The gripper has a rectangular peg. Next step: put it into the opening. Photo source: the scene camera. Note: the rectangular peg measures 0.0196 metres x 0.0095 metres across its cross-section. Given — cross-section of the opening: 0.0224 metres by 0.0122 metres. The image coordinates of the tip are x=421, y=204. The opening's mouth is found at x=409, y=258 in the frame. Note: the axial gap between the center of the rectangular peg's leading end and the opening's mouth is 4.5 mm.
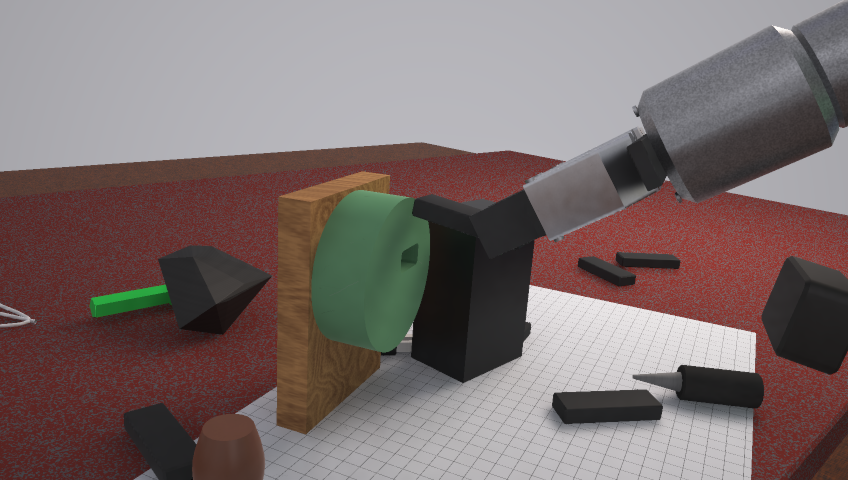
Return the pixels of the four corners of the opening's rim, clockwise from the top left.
x=401, y=252, x=418, y=242, x=417, y=263, x=400, y=274
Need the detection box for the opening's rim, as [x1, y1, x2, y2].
[400, 242, 418, 274]
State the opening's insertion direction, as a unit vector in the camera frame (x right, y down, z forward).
[-0.92, -0.16, 0.35]
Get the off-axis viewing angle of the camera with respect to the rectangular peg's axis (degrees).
66
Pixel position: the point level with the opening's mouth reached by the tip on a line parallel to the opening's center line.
x=413, y=202
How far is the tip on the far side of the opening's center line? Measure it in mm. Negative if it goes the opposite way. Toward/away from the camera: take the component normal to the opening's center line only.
-8.4
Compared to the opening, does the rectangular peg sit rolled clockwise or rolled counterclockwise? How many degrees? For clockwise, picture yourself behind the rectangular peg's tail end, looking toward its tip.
2 deg clockwise
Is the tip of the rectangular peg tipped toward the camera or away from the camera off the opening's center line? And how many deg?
2 deg away
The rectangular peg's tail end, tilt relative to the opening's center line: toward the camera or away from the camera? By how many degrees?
2 deg toward
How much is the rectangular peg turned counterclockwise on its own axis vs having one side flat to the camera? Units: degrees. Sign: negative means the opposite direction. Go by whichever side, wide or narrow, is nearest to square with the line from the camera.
+16
